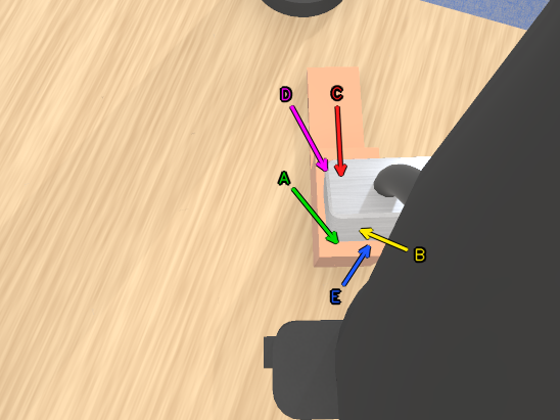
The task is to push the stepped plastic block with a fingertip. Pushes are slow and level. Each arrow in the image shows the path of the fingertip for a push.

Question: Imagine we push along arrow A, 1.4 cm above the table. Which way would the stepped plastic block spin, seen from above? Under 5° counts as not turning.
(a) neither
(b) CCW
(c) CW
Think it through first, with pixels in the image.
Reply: The push goes from (293, 189) to (336, 241).
In the image, it goes mostly down.
The center of mass is at (342, 192). Projected to the push's height, it's at (340, 196).
The push's line passes left of the center of mass.
Pushing down, left of the center of mass, turns it counterclockwise.
Answer: b
